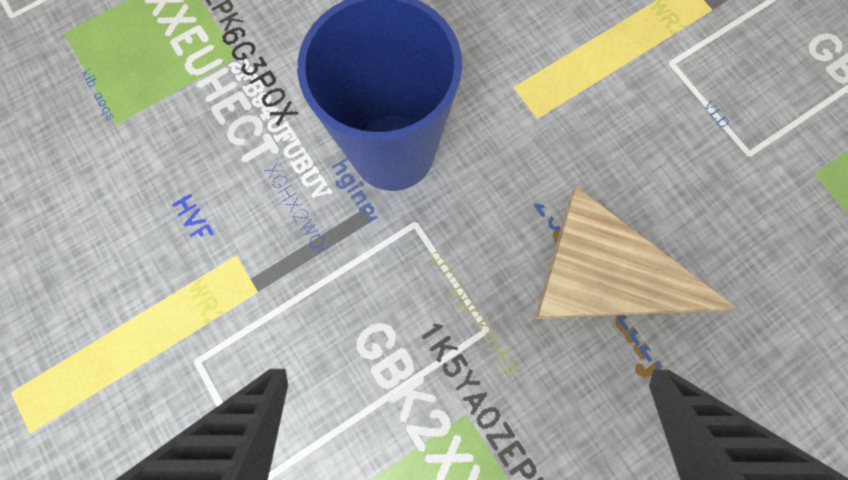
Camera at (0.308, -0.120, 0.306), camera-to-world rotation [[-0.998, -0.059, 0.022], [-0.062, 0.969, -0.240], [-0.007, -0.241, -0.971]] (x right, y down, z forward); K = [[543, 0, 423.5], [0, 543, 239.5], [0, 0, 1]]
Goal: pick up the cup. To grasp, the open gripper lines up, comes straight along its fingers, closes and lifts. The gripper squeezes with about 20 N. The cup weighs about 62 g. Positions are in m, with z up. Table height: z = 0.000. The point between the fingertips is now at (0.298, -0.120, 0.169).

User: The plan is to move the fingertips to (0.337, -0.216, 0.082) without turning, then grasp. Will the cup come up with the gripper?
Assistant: No.

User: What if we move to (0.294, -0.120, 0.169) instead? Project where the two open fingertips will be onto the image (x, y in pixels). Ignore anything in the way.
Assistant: (304, 377) and (669, 378)

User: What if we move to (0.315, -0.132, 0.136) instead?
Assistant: (267, 333) and (554, 333)

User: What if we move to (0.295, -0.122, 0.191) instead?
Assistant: (276, 367) and (708, 368)

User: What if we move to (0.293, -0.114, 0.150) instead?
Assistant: (320, 398) and (642, 399)

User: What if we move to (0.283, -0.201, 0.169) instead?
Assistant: (378, 82) and (696, 82)

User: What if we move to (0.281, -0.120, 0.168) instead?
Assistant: (356, 380) and (718, 382)
